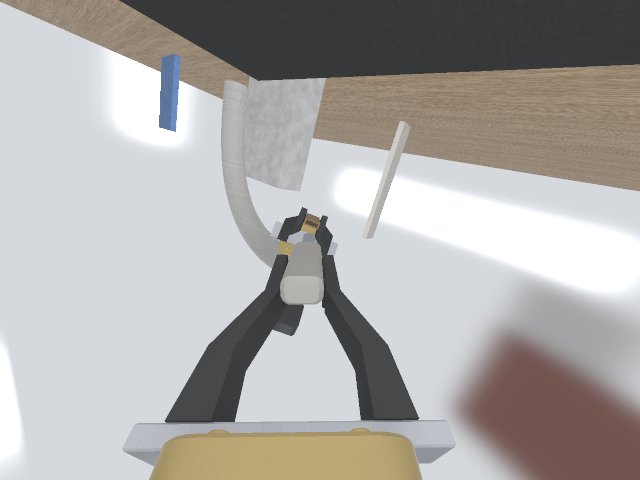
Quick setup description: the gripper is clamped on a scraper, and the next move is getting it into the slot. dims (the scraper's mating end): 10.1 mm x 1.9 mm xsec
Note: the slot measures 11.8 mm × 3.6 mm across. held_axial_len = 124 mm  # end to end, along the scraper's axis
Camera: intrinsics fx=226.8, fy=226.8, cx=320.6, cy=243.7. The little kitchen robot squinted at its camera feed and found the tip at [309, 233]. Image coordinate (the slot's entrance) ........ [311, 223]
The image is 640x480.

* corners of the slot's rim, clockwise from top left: [306, 219], [318, 224], [316, 227], [305, 223]
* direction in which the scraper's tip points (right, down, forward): [-0.02, -0.25, 0.97]

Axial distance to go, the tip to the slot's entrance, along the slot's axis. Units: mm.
Hard to tell when looking along the axis: probably 0 to 23 mm. A look from the side would settle it.
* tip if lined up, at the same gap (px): [311, 224]
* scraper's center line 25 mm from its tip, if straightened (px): [309, 239]

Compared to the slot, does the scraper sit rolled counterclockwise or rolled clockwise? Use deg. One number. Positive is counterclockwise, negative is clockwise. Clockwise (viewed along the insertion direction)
21

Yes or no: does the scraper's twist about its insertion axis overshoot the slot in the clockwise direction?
No

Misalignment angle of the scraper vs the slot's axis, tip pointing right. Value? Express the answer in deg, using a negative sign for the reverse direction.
0

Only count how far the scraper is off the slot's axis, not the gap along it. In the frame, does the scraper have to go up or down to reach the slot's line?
It has to go up in the frame.

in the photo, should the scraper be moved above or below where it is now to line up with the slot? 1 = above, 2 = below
1

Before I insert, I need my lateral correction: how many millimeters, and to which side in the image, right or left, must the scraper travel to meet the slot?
2.0 mm, right
